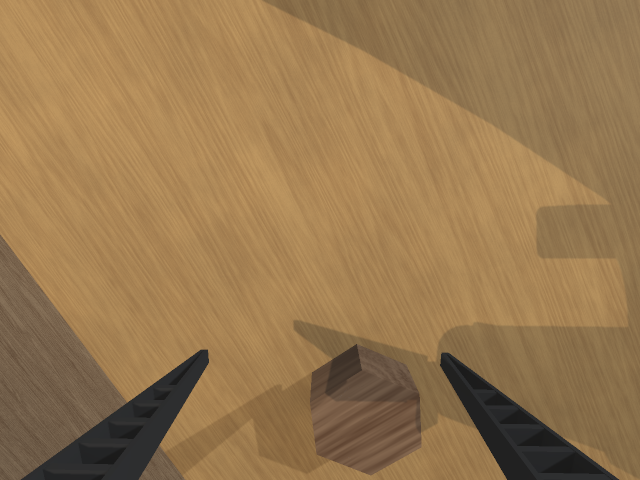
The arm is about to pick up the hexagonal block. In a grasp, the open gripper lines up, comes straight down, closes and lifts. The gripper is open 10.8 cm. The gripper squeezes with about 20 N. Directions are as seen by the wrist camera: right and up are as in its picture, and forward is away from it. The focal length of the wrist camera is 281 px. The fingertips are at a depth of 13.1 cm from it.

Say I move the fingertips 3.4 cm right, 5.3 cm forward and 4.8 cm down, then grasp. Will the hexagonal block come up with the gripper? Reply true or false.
true

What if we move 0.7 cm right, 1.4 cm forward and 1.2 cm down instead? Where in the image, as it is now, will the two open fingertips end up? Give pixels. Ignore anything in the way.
[232, 368] and [443, 371]

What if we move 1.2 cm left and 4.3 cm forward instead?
[216, 327] and [391, 329]

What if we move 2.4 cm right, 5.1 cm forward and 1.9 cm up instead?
[275, 294] and [443, 296]

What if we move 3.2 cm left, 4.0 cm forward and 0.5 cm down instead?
[182, 337] and [359, 339]

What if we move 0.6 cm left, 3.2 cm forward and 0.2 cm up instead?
[220, 330] and [406, 332]

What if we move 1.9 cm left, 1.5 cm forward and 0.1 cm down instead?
[183, 346] and [391, 349]

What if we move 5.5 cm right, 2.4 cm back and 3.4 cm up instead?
[326, 292] and [612, 295]

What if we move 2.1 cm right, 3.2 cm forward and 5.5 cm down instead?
[265, 427] and [452, 430]
